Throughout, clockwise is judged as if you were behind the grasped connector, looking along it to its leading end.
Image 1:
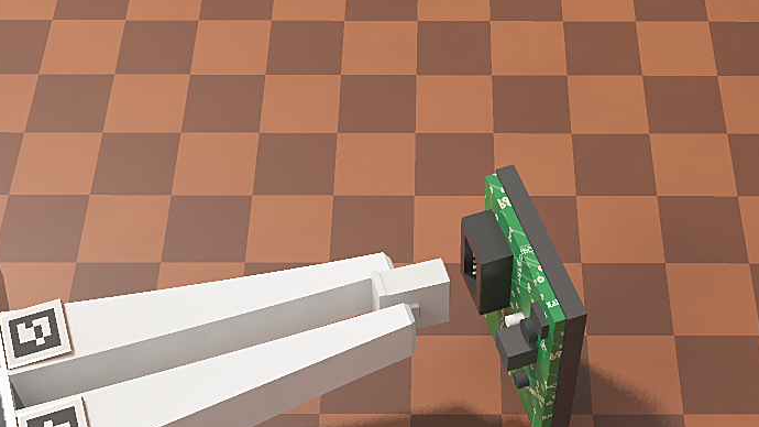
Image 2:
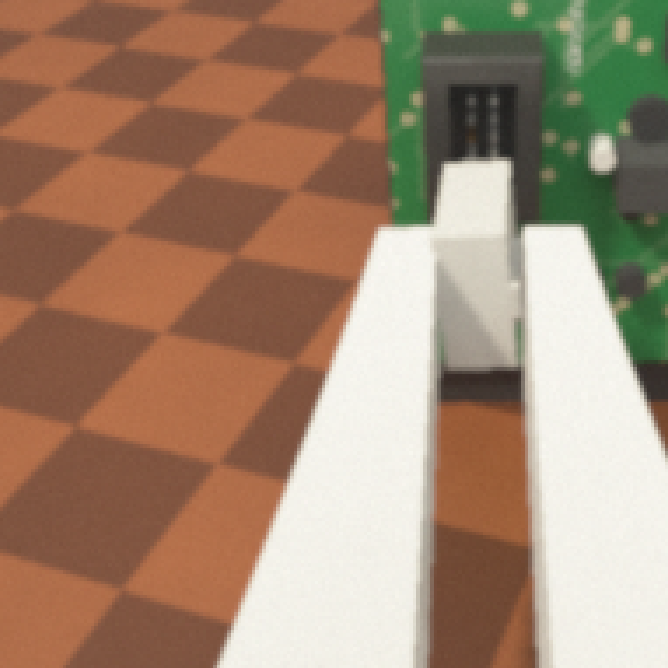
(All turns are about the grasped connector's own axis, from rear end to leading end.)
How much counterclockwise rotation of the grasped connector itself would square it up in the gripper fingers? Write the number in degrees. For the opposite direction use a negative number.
-5

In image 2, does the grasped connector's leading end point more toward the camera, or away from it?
Away
